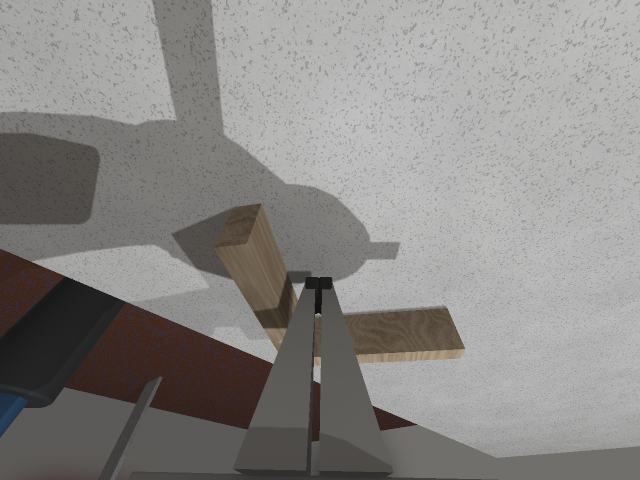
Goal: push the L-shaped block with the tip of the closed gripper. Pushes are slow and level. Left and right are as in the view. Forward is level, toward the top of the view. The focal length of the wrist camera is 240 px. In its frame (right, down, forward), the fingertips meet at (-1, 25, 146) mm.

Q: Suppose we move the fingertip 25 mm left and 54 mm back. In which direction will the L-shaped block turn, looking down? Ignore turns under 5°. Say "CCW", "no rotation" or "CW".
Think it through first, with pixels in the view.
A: The push goes from (319, 281) to (285, 326).
In the view, it goes mostly down.
The center of mass is at (327, 319). Projected to the push's height, it's at (327, 312).
The push's line passes left of the center of mass.
Pushing down, left of the center of mass, turns it counterclockwise.
Answer: CCW

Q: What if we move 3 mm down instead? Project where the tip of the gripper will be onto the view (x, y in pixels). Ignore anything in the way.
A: (319, 277)
